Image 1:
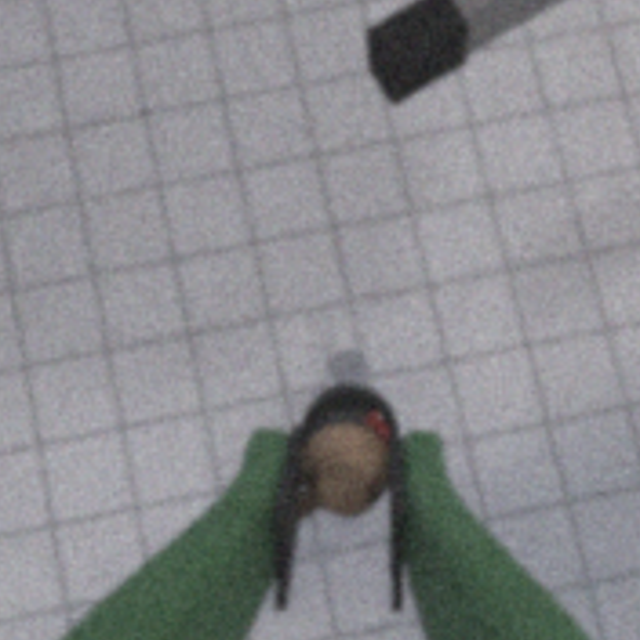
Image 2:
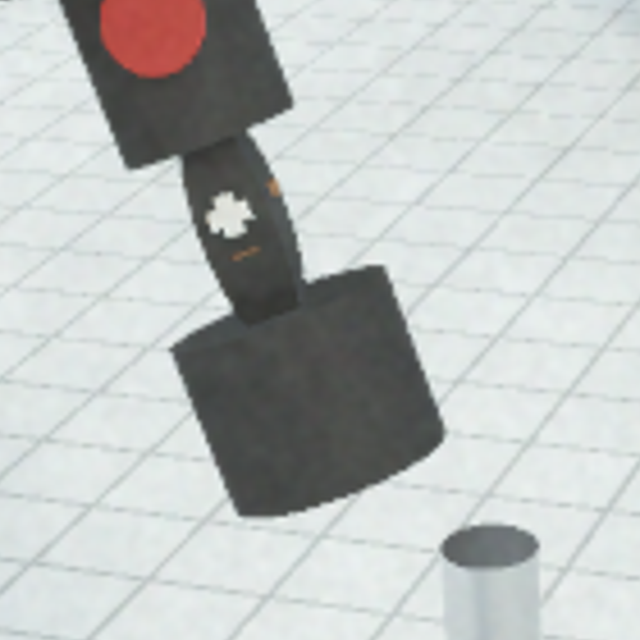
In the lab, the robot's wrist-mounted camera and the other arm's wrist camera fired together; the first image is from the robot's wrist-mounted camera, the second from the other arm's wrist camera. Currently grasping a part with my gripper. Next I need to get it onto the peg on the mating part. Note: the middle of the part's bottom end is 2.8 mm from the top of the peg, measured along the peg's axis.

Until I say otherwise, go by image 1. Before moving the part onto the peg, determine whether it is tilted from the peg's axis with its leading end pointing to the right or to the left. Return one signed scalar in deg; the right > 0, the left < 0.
1

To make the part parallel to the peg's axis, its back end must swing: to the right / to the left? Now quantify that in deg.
Right, 1°

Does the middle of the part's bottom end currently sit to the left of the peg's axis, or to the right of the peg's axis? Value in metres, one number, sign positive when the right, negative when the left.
0.0003

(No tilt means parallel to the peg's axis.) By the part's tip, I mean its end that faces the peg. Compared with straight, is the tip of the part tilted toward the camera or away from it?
The tip is tilted 21° away from the camera.

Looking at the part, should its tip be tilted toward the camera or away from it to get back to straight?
toward

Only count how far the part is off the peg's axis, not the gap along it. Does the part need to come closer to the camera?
No.

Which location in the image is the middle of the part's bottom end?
[350, 430]

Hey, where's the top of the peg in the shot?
[348, 367]

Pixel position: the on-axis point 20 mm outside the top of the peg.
[348, 328]

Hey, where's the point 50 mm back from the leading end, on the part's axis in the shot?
[343, 481]

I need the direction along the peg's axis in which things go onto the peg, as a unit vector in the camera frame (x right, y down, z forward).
[-0.01, 0.23, 0.97]

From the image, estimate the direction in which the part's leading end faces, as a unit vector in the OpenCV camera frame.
[0.01, -0.14, 0.99]

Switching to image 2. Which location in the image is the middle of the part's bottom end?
[342, 474]

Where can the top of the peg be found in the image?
[489, 546]

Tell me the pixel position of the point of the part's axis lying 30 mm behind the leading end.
[169, 29]

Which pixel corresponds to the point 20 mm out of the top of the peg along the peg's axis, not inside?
[474, 250]

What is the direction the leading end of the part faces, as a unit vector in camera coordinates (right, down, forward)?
[0.34, 0.89, 0.31]

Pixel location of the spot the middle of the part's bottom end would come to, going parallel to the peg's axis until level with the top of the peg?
[345, 512]

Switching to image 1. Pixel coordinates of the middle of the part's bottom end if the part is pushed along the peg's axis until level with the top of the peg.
[350, 434]

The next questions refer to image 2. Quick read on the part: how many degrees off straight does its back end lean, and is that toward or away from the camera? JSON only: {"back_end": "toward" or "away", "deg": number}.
{"back_end": "away", "deg": 14}

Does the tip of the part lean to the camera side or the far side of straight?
It leans to the camera side, by 14°.
